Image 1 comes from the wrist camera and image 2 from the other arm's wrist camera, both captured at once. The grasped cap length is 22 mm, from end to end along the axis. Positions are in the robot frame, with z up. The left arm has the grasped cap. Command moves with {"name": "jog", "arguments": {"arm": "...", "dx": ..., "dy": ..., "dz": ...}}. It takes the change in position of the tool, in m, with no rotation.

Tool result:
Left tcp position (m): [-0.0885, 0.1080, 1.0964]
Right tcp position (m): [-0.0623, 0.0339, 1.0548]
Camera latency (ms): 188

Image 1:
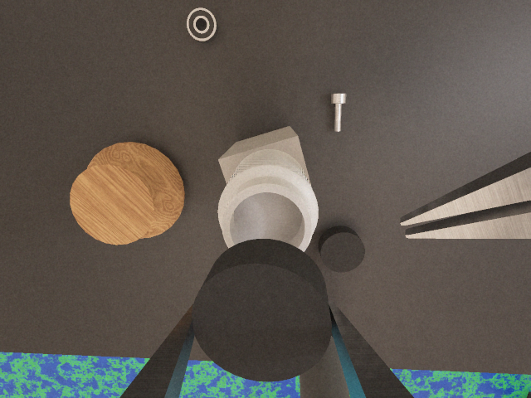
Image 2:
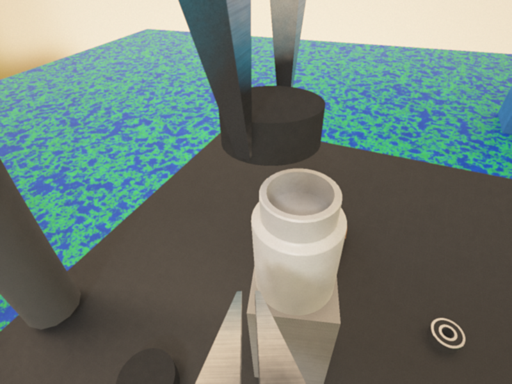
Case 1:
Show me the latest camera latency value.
188 ms
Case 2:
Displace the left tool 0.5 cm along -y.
{"name": "jog", "arguments": {"arm": "left", "dx": 0.0000, "dy": -0.0050, "dz": 0.0000}}
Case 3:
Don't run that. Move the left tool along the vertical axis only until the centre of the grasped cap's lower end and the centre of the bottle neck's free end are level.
{"name": "jog", "arguments": {"arm": "left", "dx": 0.0000, "dy": 0.0000, "dz": -0.0320}}
